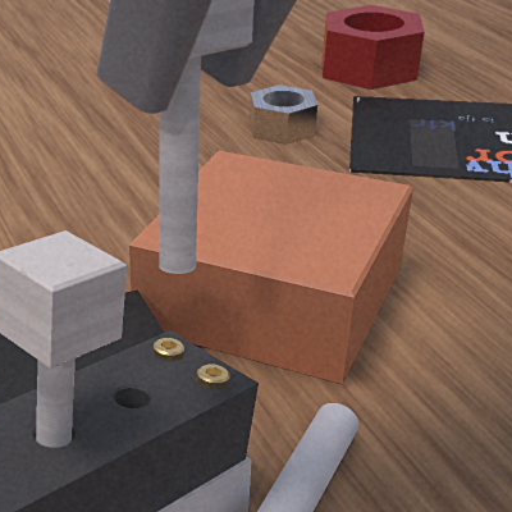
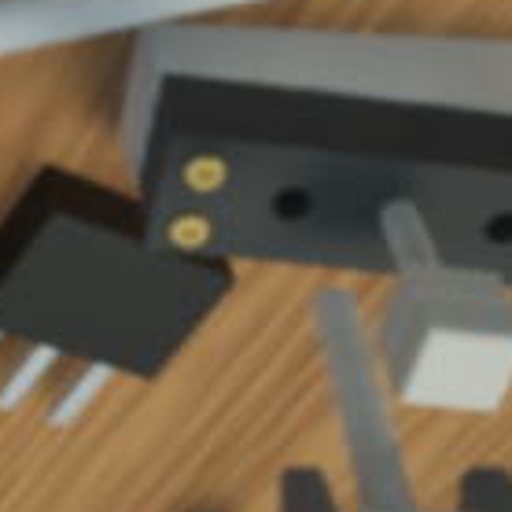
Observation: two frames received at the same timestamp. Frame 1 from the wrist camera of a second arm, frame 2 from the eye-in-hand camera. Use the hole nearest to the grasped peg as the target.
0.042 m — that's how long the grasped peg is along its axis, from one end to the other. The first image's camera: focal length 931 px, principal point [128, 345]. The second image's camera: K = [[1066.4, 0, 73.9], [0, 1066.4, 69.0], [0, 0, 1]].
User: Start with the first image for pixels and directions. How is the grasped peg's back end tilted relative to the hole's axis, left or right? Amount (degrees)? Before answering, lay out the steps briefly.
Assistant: Tip at [177, 266]
20 mm back along its center line: [179, 123]
If it were straight, that would be at [192, 126]
The difference has a component of 13.4 px left
At about 7.82 px/mm, that's 13.4 / 7.82 = 1.7 mm
Its back end leans asin(1.7 / 20) = 5° that way, so its tip points right
So: left, 5°

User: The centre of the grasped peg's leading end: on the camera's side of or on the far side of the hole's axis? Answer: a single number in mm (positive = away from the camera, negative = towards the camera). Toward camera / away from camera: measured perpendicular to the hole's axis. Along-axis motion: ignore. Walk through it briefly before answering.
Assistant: The first image: tip at [177, 266], hole at [132, 396]
The second image: tip at [333, 301], hole at [291, 205]
Let g be the gap along the axis, d the offset away from the first image's camera, and s the offset to the right in the first image
s ≈ 4.8 mm
In the first image it looks 18.5 mm out along the axis: 0.82 g + 0.57 d - 0.01 s = 18.5
In the second image it looks 1.6 mm across the axis (right is positive): -0.96 d - 0.28 s = 1.6
Solving: g = 24.8 mm, d = -3.1 mm
So: -3.1

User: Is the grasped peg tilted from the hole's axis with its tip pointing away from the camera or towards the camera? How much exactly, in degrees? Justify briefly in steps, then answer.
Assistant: Tip at [177, 266]
20 mm back along its center line: [179, 123]
If it were straight, that would be at [192, 126]
The difference has a component of 2.4 px away from the camera
At about 2.51 px/mm, that's 2.4 / 2.51 = 1.0 mm
Its back end leans asin(1.0 / 20) = 3° that way, so its tip points towards the camera
So: towards, 3°

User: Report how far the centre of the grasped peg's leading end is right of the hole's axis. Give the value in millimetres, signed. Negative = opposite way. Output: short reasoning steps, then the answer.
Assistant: Tip at [177, 266], hole at [132, 396]
Gap along the axis ≈ 24.8 mm
Pushed straight in, it lands at [161, 410]
Its miss has a component of 31.0 px right
Scale that way ≈ 6.48 px/mm
Offset = 31.0 / 6.48 = 4.8 mm
So: 4.8
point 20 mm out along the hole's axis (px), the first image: [141, 283]
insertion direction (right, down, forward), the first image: [-0.07, 0.85, 0.53]
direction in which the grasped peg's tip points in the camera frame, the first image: [0.01, 0.88, 0.48]
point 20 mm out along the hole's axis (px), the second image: [320, 307]
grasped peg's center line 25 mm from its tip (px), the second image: [386, 498]
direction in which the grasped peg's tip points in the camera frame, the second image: [-0.02, -0.61, 0.80]
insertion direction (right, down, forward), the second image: [-0.01, -0.53, 0.85]
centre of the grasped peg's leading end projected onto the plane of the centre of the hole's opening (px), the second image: [294, 173]
